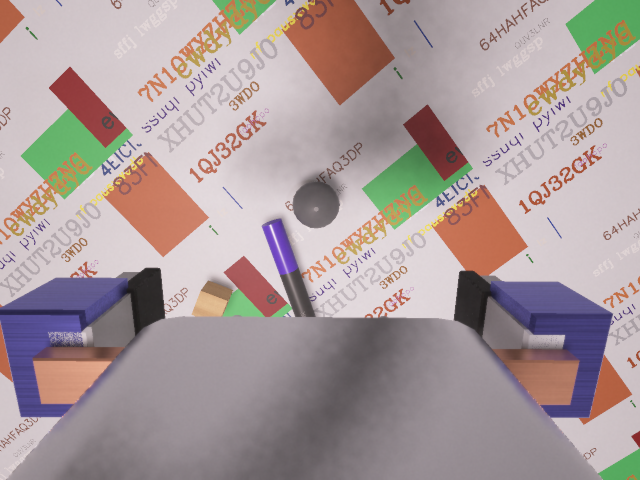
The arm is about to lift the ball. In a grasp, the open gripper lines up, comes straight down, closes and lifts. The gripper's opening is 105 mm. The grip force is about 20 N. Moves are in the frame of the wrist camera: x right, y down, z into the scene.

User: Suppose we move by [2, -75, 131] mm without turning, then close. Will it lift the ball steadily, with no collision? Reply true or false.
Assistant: false

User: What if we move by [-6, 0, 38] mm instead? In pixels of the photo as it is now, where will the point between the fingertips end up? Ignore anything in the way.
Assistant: [299, 288]

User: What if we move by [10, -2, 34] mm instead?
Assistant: [334, 285]
